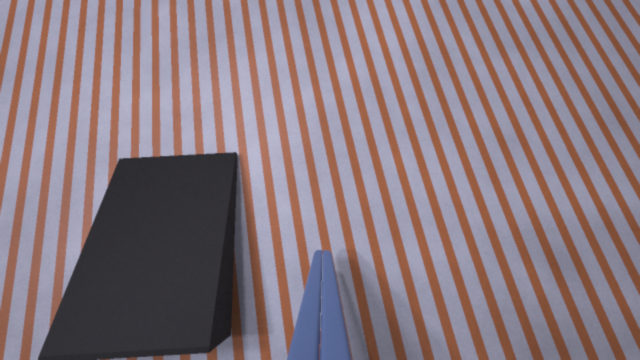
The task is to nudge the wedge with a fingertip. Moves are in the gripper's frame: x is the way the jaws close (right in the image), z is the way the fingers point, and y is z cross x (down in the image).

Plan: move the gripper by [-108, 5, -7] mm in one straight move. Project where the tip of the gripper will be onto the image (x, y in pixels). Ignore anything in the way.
[60, 265]

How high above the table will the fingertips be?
12 mm

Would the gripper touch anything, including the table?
Yes.

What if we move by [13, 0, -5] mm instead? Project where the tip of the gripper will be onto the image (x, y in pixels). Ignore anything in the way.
[354, 265]
